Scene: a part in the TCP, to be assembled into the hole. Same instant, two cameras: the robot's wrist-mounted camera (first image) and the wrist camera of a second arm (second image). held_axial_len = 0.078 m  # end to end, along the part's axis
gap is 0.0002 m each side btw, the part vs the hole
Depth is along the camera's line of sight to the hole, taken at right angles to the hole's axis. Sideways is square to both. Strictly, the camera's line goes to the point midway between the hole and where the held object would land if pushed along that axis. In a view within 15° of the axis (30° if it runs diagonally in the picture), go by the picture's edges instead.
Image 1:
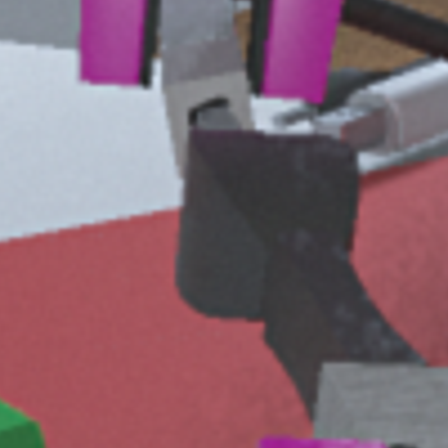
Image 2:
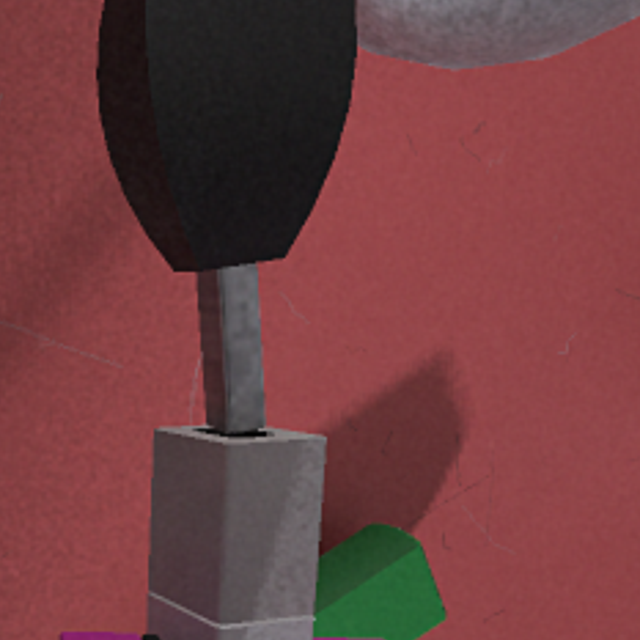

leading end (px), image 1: [211, 128]
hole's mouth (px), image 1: [211, 127]
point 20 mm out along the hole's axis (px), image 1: [224, 220]
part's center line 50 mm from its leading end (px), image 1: [377, 423]
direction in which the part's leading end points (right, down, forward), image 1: [0.00, -0.35, 0.94]
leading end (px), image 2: [237, 426]
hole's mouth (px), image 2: [235, 432]
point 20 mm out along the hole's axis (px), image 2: [253, 86]
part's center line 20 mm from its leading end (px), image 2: [215, 82]
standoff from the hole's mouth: 0.0 cm
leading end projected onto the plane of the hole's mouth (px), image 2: [236, 432]
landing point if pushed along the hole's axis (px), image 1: [210, 127]
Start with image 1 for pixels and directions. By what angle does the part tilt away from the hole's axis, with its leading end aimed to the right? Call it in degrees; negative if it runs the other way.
-7
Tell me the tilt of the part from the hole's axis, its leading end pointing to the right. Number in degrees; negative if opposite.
-7
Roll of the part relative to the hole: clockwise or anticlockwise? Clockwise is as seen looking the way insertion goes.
clockwise
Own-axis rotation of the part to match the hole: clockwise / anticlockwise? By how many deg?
anticlockwise, 15°
